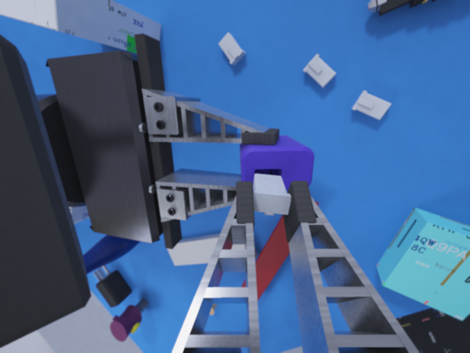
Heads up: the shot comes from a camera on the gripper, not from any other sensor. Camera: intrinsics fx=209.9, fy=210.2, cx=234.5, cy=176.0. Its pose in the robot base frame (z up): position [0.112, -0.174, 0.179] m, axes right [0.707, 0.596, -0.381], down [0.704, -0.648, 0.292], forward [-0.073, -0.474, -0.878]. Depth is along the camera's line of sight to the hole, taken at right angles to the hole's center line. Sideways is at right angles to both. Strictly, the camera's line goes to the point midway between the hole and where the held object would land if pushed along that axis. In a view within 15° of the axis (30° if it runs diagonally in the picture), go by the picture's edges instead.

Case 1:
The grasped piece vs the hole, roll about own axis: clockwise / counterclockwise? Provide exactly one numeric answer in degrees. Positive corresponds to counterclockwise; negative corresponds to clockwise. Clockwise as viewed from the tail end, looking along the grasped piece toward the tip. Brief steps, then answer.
Across its tip, its midline runs from (253, 180) to (280, 183)
Matched to the hole, that would run from (253, 181) to (280, 181)
So it's rolled about 6° clockwise
Answer: -6

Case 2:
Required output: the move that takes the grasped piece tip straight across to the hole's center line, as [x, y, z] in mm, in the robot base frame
[-0.3, 1.5, -0.3]

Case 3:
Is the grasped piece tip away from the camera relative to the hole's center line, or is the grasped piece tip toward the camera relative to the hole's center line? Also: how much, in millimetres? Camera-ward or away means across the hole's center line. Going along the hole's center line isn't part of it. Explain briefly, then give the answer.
Tip at (267, 181), hole at (268, 176)
Gap along the axis ≈ 2.7 mm
Pushed straight in, it lands at (266, 179)
Its miss has a component of 1.9 px away from the camera
Scale that way ≈ 2.14 px/mm
Offset = 1.9 / 2.14 = 0.9 mm
Answer: away, 0.9 mm

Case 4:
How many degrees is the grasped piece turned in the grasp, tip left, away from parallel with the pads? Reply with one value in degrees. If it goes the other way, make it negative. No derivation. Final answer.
-3

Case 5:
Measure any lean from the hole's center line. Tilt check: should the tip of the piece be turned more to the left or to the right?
left

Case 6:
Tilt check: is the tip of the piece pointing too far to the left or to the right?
right

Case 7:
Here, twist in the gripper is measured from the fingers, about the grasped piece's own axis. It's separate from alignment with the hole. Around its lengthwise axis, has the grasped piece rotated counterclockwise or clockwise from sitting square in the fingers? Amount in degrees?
clockwise, 5°

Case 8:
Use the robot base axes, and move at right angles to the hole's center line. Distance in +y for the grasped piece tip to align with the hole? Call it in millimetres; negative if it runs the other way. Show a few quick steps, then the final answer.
Move right ≈ 1.2 mm, along [0.37, 0.86, -0.34]
Move away from the camera ≈ -0.9 mm, along [0.88, -0.44, -0.16]
y: 1.2 × 0.86 + -0.9 × -0.44 = 1.4 mm
Answer: 1.4

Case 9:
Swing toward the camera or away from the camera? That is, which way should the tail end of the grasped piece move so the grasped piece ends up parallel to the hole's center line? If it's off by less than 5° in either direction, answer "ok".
ok

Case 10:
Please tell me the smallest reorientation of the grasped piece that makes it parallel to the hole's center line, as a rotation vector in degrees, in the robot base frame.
[-5, 1, 1]
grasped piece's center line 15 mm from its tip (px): (270, 198)
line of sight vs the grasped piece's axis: 24°
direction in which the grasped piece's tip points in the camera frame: [0.07, -0.38, 0.92]
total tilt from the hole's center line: 5°
